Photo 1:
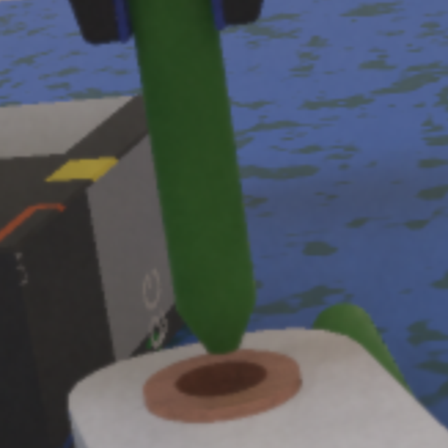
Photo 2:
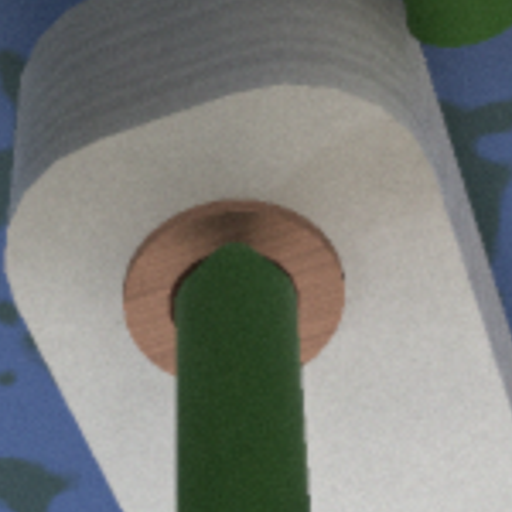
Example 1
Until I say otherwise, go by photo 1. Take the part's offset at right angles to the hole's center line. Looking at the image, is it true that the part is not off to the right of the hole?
No
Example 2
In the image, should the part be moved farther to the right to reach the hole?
No
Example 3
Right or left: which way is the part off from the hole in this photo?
It's off to the right.
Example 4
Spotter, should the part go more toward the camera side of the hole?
Yes
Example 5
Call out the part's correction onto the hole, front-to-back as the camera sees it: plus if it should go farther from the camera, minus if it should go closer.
-5.2 mm
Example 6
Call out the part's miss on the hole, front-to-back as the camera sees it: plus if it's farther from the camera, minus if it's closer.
+5.2 mm
